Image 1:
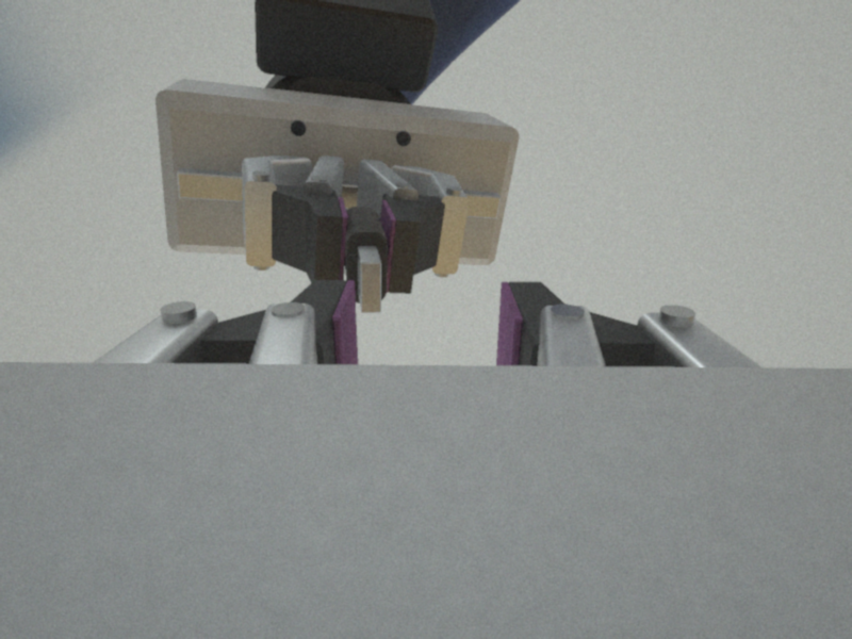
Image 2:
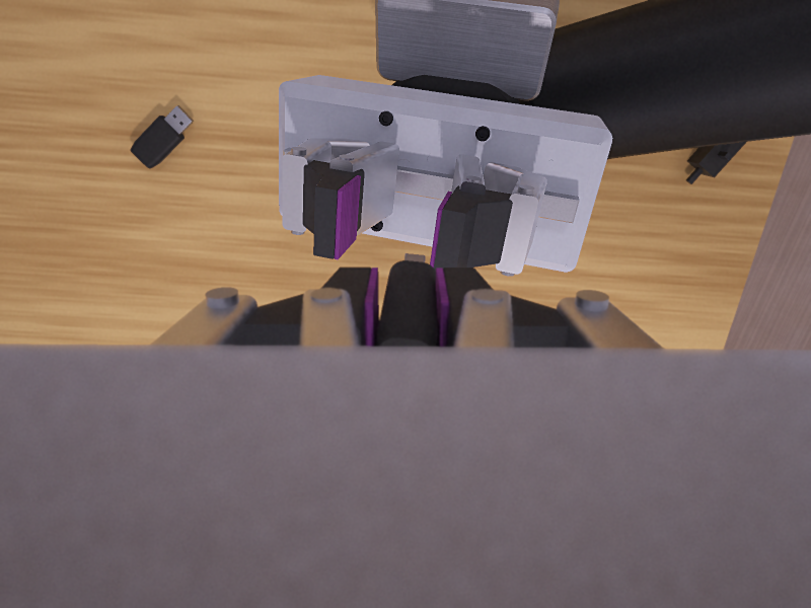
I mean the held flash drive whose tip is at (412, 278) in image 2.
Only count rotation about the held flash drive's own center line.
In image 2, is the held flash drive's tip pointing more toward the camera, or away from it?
Away

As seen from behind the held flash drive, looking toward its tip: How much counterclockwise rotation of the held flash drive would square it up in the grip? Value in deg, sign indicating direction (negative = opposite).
5

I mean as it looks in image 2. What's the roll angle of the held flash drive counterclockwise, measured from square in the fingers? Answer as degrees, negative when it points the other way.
-5
